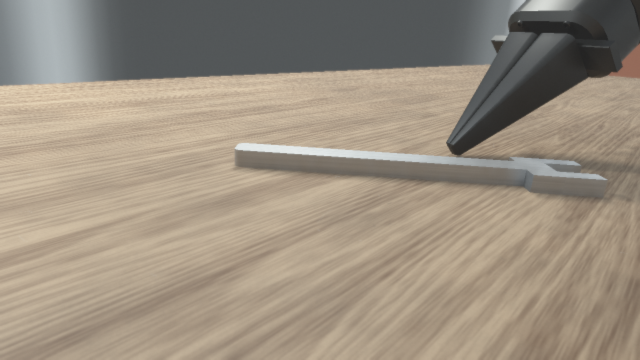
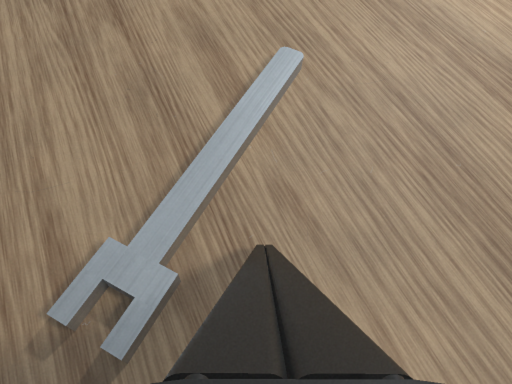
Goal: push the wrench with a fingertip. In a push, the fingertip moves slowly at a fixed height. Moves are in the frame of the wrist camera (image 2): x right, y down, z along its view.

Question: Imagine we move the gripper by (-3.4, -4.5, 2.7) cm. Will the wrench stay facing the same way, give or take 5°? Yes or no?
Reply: Yes
